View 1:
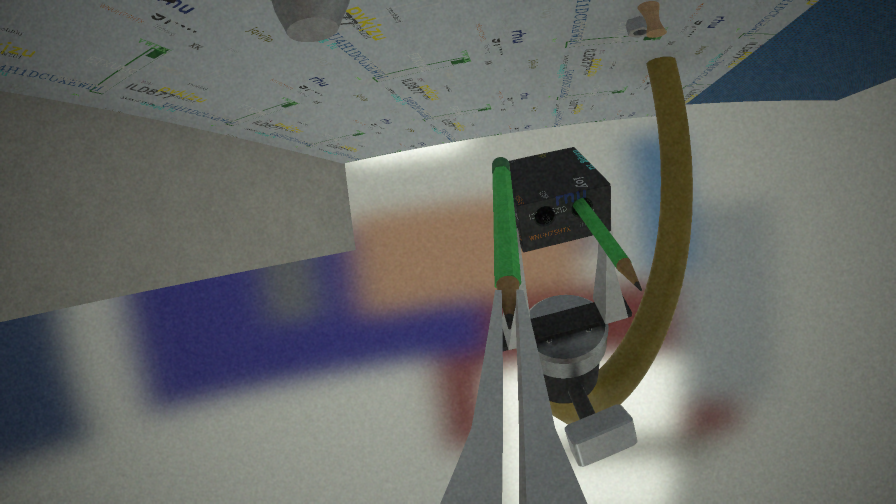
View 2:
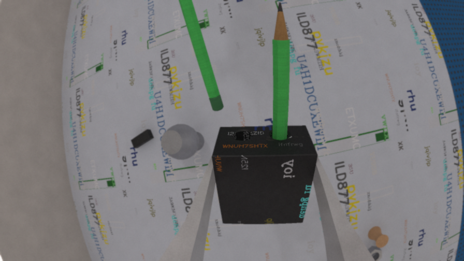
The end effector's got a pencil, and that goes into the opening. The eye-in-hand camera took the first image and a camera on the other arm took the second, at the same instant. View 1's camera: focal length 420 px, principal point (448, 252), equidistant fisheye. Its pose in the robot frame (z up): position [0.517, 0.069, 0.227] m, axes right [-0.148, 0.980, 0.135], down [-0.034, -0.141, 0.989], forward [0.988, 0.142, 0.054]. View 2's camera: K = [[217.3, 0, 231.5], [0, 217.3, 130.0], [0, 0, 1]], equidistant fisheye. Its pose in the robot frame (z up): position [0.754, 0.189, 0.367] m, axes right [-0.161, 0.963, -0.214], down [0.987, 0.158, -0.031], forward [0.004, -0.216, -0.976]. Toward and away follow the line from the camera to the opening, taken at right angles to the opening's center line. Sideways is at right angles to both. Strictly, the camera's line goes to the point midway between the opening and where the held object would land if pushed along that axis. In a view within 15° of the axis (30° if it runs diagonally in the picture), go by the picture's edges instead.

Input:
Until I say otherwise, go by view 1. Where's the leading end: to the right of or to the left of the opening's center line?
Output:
left
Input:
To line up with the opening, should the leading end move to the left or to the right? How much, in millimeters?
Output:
right, 7.3 mm
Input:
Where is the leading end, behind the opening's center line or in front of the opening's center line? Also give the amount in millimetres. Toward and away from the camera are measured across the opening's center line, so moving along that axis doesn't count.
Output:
in front, 45.7 mm
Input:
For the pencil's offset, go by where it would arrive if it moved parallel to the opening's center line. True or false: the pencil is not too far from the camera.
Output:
True
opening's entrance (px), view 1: (545, 216)
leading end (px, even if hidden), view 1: (500, 164)
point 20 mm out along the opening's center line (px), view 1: (555, 233)
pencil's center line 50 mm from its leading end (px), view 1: (503, 210)
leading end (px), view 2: (218, 109)
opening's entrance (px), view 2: (242, 134)
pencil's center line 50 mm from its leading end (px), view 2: (200, 51)
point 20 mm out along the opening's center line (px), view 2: (241, 106)
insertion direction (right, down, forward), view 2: [0.07, 0.87, 0.49]
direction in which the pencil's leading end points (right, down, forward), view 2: [0.25, 0.85, 0.47]
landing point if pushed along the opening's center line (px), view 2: (218, 109)
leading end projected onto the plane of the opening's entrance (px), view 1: (500, 163)
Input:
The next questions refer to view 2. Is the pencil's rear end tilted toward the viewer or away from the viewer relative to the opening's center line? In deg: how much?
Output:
away, 1 degree
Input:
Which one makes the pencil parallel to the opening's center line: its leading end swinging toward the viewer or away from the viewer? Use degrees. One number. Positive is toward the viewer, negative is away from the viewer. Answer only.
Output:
-1
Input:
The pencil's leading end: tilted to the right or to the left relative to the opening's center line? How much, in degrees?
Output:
right, 10 degrees
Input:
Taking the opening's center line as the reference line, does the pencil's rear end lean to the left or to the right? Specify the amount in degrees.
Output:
left, 10 degrees
